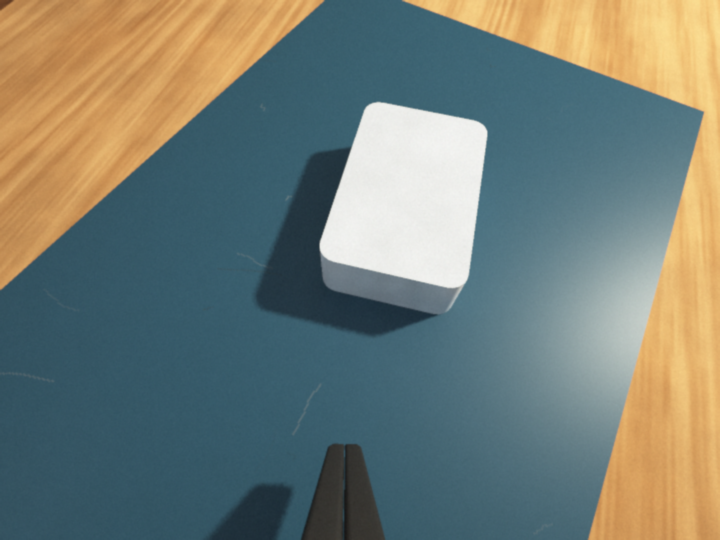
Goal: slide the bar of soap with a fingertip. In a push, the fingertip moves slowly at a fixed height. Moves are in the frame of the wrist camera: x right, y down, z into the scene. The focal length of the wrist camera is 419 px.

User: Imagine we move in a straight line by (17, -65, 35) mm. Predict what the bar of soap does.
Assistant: It slides along with almost no turn.

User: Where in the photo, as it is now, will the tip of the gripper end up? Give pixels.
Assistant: (388, 253)

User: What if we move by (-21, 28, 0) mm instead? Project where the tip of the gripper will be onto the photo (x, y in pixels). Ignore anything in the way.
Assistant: (281, 533)
